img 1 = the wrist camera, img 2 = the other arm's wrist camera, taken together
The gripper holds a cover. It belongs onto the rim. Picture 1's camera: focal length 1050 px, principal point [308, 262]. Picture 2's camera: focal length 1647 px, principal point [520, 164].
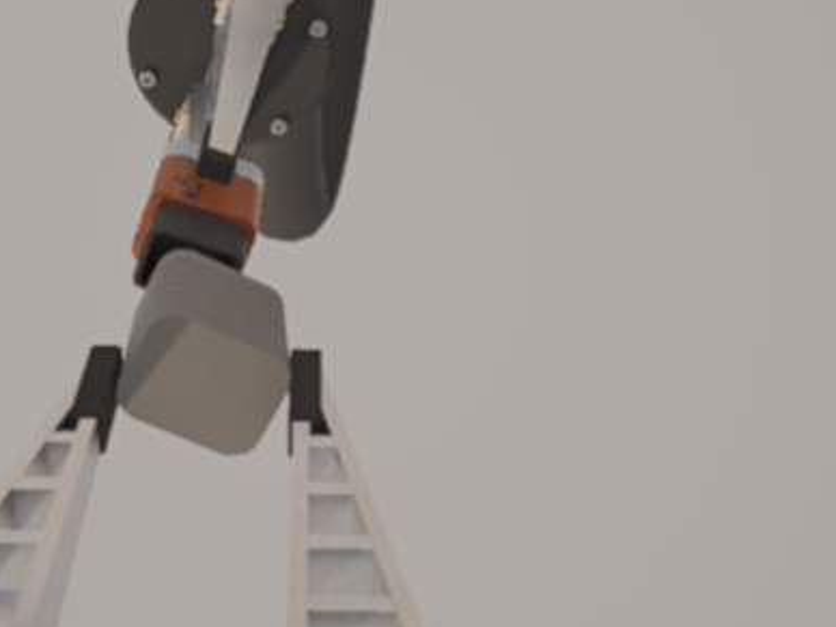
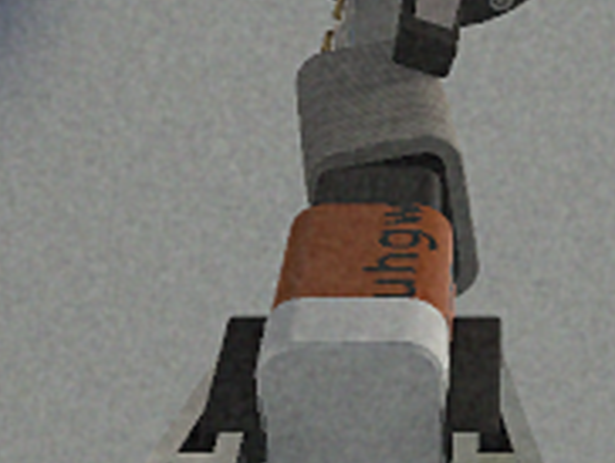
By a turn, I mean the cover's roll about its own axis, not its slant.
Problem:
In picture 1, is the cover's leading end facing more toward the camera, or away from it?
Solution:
away
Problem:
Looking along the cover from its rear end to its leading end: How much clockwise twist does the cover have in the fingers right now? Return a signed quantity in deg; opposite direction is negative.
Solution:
+27
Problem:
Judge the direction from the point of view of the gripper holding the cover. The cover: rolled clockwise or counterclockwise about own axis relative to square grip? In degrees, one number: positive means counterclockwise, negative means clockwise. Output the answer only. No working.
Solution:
-27
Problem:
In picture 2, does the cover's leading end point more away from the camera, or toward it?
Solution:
toward
